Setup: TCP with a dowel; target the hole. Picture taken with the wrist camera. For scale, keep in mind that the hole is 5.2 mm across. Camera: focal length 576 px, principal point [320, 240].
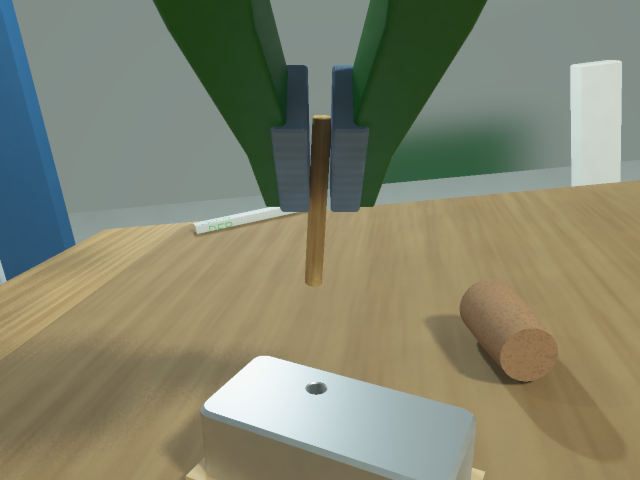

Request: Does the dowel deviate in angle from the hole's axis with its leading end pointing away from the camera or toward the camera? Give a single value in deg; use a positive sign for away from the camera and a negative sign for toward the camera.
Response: +5

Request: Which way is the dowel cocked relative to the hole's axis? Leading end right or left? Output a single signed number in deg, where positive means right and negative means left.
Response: -3

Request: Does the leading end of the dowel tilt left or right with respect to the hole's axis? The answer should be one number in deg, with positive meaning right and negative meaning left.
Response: -3
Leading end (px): [313, 282]
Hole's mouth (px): [316, 388]
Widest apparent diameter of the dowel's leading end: 17 px
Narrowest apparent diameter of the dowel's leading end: 8 px
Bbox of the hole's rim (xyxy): [306, 382, 326, 394]
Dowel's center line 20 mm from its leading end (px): [317, 205]
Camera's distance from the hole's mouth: 15.4 cm
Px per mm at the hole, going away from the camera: 2.2
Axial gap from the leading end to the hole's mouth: 29.9 mm
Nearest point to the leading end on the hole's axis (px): [315, 282]
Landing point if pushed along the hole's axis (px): [314, 388]
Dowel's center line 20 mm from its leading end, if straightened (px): [312, 202]
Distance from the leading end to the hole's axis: 0.5 mm
